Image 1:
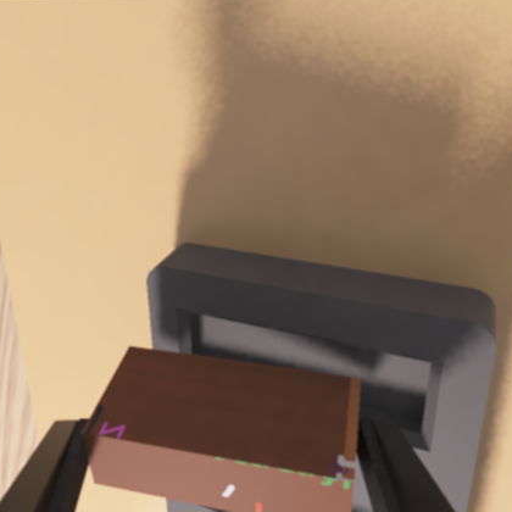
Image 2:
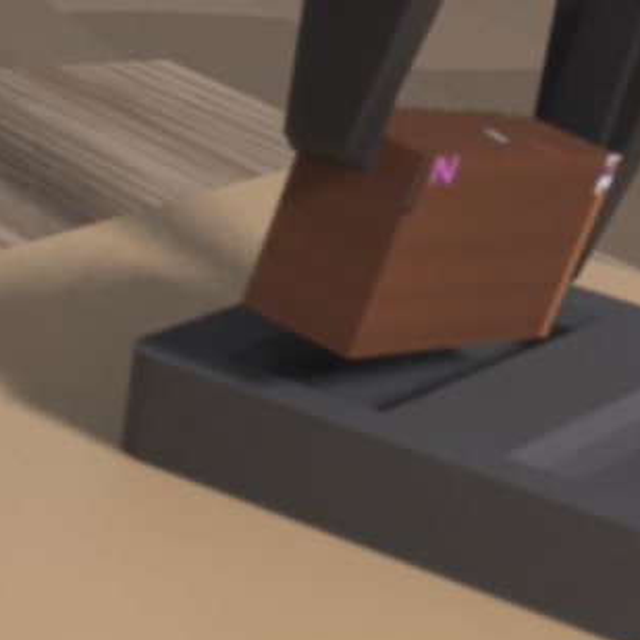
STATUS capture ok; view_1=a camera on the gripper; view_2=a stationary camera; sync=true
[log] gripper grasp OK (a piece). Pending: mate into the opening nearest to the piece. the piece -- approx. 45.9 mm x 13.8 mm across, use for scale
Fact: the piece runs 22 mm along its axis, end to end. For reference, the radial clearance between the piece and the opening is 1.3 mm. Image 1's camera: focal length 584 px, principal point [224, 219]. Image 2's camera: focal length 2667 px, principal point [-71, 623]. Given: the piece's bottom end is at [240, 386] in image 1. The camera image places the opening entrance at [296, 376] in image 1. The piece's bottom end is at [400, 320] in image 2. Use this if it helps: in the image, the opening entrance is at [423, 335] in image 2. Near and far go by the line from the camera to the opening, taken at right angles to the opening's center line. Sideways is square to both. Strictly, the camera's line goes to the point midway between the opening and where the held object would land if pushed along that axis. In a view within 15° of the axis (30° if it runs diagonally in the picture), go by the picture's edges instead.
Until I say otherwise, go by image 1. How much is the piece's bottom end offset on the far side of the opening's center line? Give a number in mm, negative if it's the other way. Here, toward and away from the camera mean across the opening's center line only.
5.8
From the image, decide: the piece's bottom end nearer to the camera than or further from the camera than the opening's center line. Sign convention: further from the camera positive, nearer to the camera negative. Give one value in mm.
5.8
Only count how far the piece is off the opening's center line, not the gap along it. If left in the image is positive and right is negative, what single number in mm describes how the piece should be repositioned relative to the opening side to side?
-8.6 mm
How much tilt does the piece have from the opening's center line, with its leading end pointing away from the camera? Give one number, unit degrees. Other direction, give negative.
-4
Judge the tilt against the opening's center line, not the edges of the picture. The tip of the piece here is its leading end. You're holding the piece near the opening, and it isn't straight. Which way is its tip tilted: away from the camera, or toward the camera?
toward
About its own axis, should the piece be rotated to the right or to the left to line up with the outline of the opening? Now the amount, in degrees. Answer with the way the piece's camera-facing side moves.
1° left
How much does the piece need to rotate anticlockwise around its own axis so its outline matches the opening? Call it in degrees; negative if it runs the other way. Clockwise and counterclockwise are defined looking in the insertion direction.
1
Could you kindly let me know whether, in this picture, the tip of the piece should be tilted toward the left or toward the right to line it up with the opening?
The tip should be tilted toward the right.
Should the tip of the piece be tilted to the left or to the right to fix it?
The tip should be tilted to the right.
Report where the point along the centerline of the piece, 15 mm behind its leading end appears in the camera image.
[222, 448]
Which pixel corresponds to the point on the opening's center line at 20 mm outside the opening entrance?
[263, 446]
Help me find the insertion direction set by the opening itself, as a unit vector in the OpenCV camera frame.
[0.39, -0.37, 0.84]
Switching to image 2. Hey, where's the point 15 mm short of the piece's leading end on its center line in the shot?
[450, 192]
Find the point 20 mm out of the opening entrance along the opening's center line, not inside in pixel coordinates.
[455, 164]
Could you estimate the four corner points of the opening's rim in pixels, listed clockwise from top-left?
[246, 358], [463, 277], [585, 314], [376, 403]
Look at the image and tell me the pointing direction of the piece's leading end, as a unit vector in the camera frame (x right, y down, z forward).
[-0.29, 0.88, 0.38]
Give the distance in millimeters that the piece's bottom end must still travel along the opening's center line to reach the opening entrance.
4.5 mm
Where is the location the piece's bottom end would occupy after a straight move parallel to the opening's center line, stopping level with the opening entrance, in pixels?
[393, 359]
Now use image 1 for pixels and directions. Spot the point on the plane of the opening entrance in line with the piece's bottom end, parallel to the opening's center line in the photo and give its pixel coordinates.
[248, 373]
